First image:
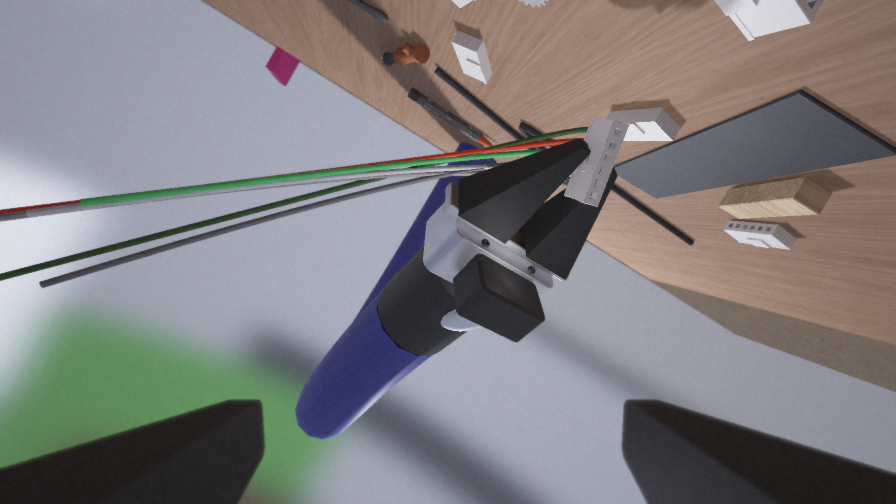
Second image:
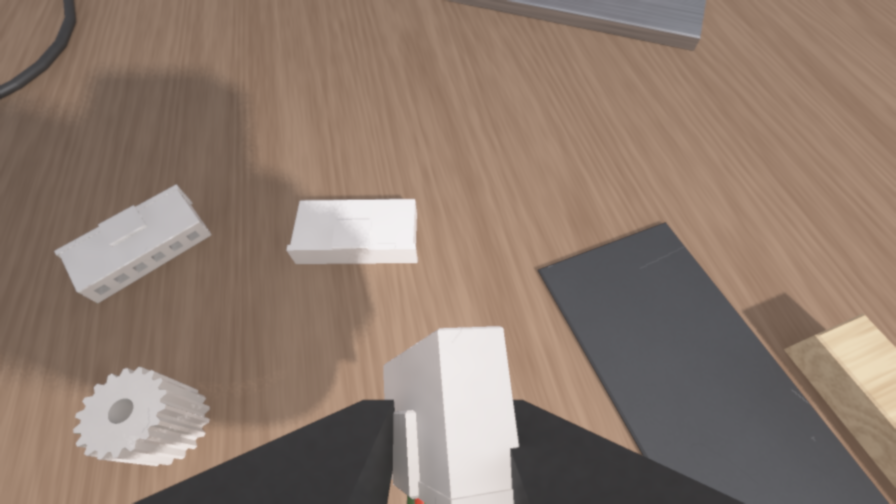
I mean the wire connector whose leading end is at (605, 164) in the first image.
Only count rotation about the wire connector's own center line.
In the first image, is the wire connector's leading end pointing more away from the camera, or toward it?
Toward
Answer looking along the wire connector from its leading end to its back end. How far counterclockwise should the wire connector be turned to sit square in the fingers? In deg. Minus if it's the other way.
-18
